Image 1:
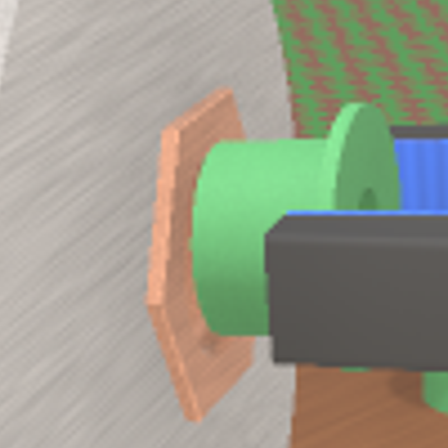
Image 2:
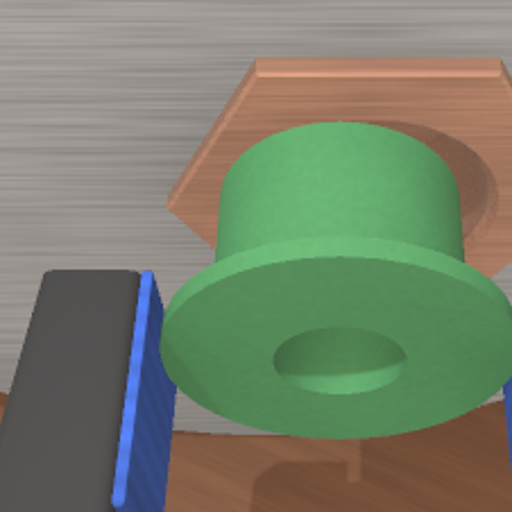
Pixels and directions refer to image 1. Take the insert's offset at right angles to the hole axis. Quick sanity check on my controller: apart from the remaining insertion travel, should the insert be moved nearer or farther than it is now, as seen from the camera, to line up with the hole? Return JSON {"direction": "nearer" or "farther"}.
{"direction": "farther"}

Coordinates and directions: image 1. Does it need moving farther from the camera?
Yes.

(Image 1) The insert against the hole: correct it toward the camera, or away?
away

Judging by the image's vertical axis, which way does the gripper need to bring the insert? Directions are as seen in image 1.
Down

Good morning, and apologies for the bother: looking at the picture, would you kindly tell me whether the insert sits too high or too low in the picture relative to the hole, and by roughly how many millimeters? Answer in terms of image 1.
Too high, by 2.0 mm
